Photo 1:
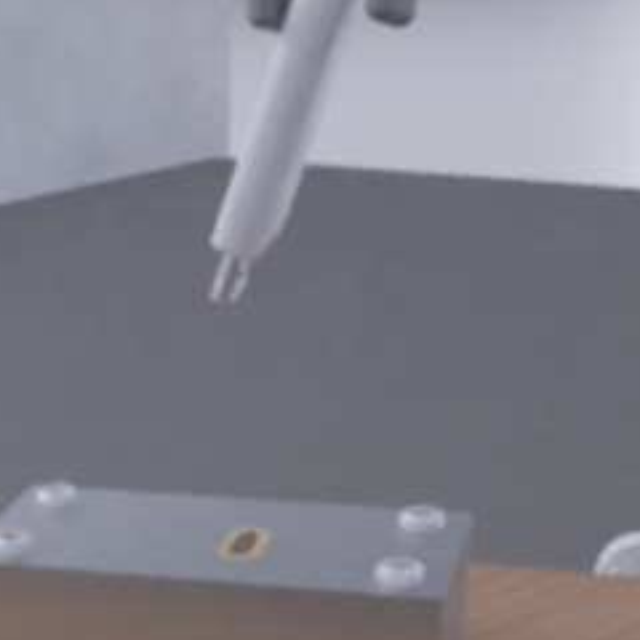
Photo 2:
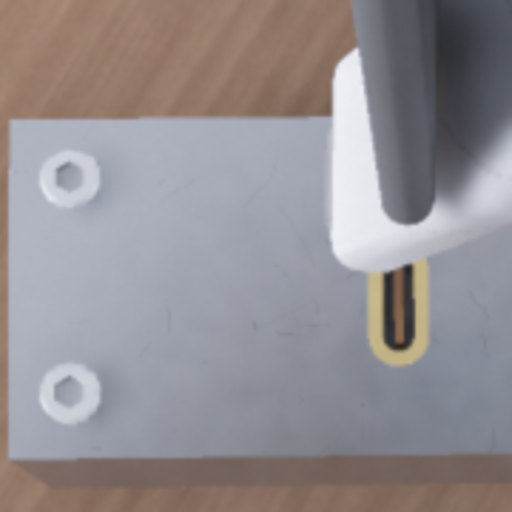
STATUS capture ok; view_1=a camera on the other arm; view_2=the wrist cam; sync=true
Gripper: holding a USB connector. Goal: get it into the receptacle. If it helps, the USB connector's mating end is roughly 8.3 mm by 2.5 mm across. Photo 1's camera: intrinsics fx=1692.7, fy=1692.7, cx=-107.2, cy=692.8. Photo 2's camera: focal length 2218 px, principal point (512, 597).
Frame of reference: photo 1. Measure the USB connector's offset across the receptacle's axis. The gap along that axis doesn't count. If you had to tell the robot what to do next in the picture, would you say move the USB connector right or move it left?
I'd say move it right.
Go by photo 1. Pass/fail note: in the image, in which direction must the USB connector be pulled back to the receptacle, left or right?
Right
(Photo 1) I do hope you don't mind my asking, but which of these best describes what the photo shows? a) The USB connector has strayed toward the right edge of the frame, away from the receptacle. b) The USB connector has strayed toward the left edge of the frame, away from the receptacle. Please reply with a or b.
b
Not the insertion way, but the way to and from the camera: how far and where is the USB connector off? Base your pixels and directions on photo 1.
3.4 mm too far from the camera
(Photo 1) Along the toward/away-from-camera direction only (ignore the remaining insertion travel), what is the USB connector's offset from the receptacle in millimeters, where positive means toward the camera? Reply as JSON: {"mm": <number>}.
{"mm": -3.4}
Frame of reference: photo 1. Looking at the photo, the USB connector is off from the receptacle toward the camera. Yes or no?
No
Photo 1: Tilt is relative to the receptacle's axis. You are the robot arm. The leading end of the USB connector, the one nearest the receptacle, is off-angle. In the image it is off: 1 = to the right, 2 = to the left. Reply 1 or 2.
2
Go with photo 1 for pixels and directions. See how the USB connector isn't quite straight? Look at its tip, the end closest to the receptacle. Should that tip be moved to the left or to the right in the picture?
Right
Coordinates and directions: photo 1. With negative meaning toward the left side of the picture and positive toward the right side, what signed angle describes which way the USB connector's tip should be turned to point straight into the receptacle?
+18°
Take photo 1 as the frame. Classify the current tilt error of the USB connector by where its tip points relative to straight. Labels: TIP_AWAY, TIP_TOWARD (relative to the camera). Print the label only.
TIP_AWAY
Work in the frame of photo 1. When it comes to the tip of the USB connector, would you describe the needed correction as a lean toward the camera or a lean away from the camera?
Toward
